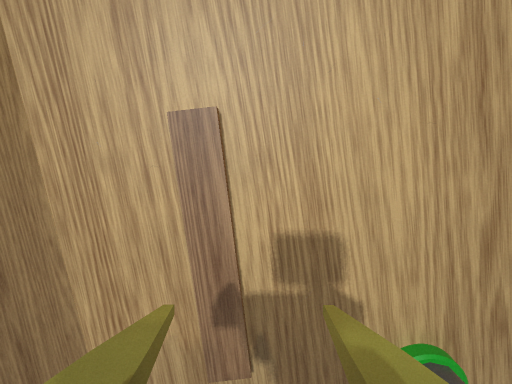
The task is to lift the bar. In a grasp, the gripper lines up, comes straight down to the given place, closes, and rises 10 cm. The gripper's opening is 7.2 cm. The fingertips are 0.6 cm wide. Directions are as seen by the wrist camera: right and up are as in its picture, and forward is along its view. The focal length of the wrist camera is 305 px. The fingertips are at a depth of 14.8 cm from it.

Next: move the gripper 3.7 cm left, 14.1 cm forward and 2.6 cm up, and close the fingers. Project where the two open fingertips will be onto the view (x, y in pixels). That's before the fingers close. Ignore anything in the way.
[175, 224] and [251, 225]

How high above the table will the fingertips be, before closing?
1.3 cm

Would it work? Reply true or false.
true

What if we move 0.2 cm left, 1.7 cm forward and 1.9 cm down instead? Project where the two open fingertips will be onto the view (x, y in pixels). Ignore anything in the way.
[179, 330] and [311, 331]

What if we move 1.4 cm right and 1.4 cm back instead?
[198, 320] and [362, 321]

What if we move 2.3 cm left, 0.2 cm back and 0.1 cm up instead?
[124, 308] and [275, 308]

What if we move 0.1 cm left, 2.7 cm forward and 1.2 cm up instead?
[185, 268] and [310, 269]

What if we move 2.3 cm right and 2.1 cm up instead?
[221, 265] and [369, 266]

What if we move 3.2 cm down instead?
[174, 374] and [322, 374]

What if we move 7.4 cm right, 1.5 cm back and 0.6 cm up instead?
[335, 307] and [497, 308]
